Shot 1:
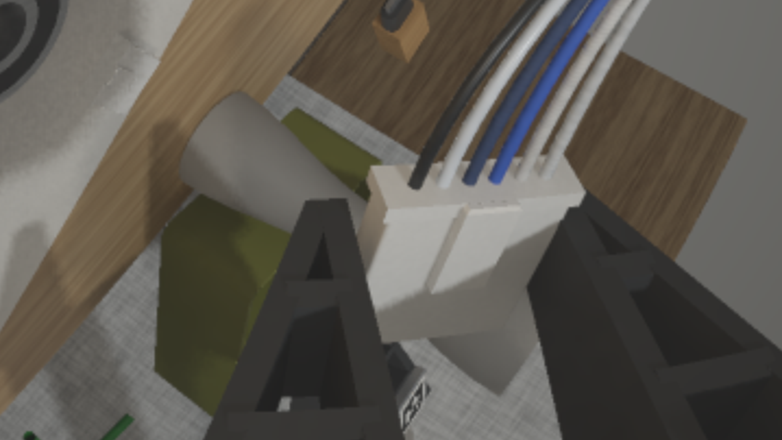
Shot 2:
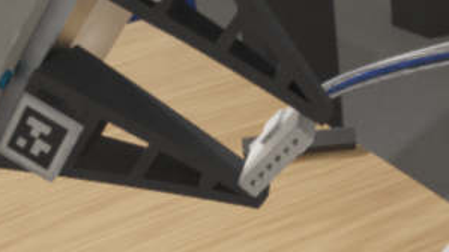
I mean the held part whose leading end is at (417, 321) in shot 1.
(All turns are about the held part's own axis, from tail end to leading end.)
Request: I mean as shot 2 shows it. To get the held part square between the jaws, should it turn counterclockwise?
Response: Yes

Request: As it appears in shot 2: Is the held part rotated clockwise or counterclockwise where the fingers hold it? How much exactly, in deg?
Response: Clockwise, 7°

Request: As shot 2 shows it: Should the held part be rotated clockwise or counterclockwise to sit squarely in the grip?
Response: Counterclockwise

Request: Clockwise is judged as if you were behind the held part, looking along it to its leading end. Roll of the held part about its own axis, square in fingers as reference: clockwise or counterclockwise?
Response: Counterclockwise
